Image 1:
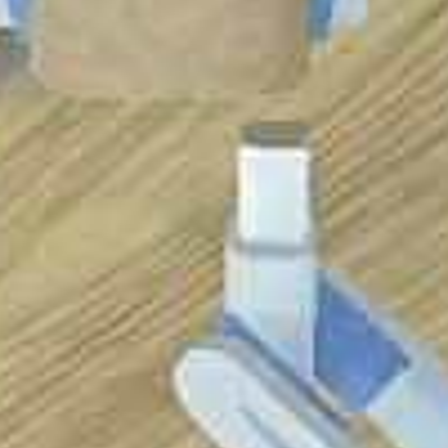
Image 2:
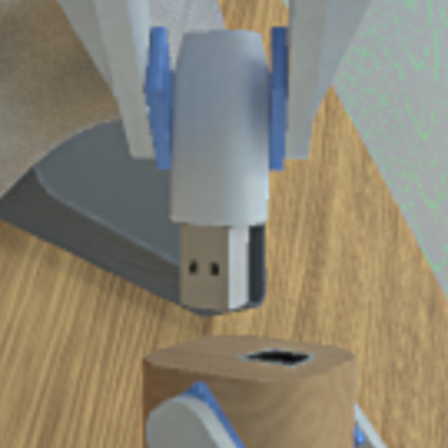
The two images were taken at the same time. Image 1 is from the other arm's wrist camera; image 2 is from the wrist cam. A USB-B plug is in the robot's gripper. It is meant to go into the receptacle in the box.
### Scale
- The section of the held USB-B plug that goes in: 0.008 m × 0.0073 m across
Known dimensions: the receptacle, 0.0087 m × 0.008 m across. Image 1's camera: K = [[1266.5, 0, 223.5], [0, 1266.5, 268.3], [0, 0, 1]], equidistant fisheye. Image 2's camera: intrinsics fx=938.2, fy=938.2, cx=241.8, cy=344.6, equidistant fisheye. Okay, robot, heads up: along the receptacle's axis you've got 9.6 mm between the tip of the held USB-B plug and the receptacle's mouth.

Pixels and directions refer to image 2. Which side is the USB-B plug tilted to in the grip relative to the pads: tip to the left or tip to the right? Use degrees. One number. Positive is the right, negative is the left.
-0.5
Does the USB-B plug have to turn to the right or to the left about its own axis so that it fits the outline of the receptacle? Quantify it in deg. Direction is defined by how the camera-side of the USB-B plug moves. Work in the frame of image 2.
Left, 2.3 deg
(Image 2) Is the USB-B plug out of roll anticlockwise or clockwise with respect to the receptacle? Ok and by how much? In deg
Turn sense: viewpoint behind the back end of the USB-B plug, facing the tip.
Anticlockwise, 2.3 deg
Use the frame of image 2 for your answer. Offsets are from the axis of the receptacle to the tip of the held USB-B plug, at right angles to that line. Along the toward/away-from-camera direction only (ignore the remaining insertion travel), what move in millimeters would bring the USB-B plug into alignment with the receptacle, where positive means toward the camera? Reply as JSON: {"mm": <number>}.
{"mm": -8.7}
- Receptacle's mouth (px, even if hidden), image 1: (157, 62)
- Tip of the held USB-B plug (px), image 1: (274, 133)
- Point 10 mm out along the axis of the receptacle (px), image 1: (159, 149)
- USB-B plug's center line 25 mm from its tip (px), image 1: (270, 328)
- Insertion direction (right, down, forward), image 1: [0.00, -0.87, -0.49]
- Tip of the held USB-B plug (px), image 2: (217, 304)
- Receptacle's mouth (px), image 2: (279, 357)
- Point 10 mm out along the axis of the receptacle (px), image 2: (281, 293)
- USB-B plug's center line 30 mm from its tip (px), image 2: (220, 95)
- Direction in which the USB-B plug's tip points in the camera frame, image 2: [-0.02, 0.98, 0.21]
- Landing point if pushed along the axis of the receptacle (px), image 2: (216, 369)
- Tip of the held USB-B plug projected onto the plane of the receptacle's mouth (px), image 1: (275, 50)
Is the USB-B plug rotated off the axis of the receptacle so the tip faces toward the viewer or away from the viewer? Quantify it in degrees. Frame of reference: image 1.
Away, 0.6 deg
